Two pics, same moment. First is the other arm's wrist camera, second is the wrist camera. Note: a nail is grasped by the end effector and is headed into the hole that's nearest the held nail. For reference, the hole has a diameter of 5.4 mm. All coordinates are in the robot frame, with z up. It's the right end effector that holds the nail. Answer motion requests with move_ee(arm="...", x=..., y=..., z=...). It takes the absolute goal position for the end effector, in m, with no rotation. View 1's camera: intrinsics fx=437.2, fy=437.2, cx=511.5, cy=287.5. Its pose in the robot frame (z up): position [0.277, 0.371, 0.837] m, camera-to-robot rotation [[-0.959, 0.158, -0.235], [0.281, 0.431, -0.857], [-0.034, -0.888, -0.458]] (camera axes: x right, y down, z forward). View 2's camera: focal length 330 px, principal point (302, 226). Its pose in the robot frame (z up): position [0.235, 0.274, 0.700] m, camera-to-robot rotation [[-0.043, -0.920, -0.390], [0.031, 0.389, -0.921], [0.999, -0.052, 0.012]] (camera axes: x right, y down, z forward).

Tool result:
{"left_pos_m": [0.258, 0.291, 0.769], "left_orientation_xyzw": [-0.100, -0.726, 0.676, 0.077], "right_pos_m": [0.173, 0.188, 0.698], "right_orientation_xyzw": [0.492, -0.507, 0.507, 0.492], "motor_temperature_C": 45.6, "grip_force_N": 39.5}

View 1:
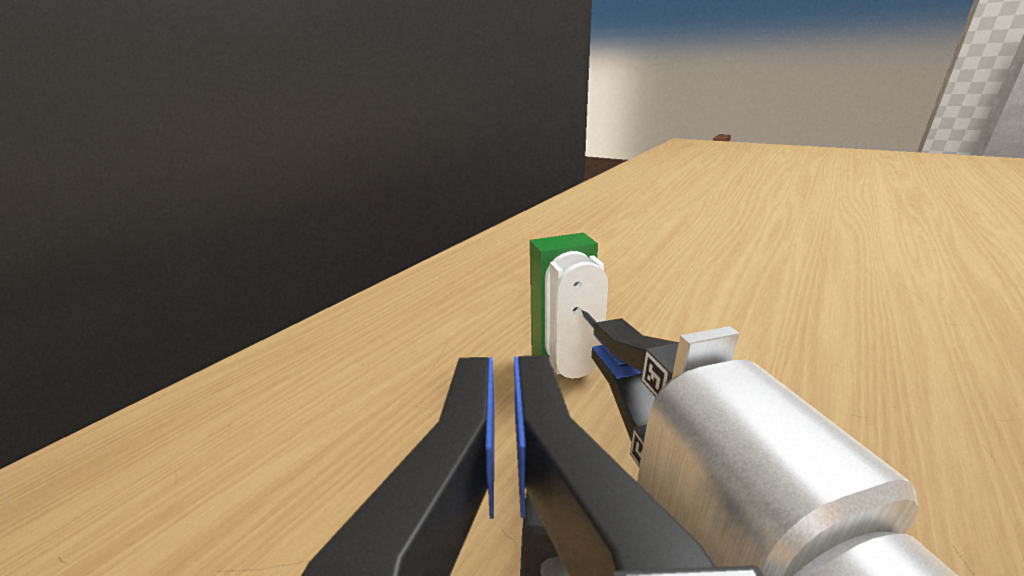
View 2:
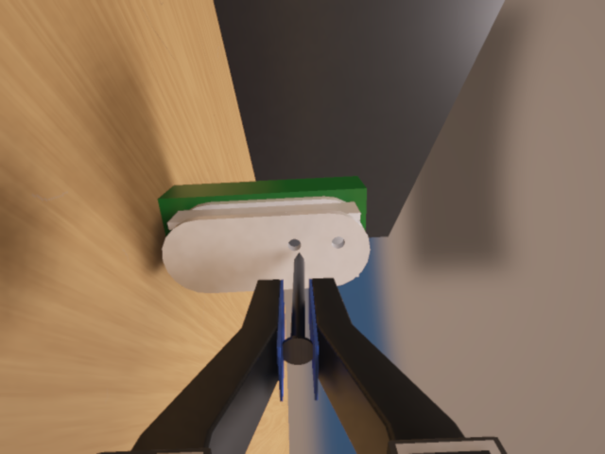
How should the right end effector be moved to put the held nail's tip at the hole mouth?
move_ee(arm="right", x=0.175, y=0.185, z=0.696)
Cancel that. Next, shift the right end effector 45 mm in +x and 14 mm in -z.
move_ee(arm="right", x=0.218, y=0.188, z=0.684)
